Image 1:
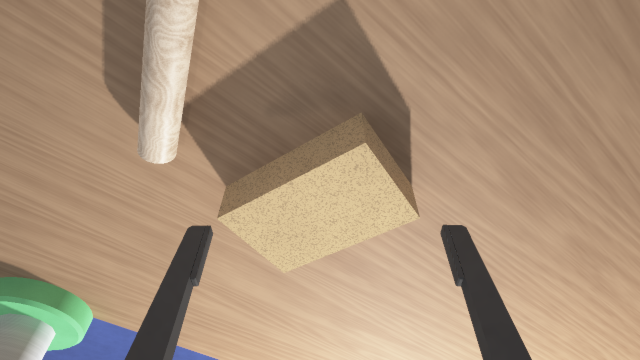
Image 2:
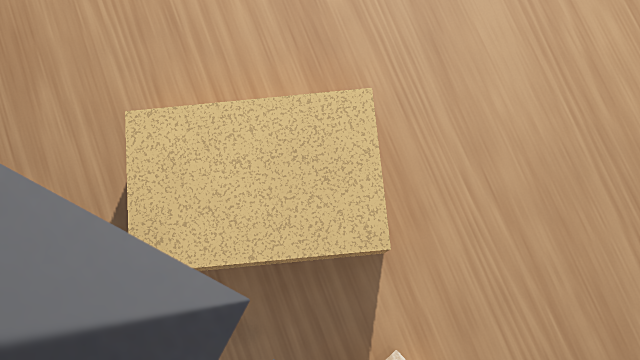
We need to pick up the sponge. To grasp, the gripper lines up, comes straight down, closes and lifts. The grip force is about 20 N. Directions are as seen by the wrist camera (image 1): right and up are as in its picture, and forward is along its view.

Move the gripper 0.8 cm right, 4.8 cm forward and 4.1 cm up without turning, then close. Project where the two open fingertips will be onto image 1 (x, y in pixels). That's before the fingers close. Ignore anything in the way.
[253, 137] and [426, 136]

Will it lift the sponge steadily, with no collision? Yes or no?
No

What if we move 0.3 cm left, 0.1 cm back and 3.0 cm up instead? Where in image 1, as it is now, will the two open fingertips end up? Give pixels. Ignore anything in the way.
[204, 152] and [435, 150]

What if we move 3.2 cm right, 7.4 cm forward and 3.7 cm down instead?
[303, 276] and [456, 275]

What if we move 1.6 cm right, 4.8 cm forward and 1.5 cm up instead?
[269, 187] and [442, 186]
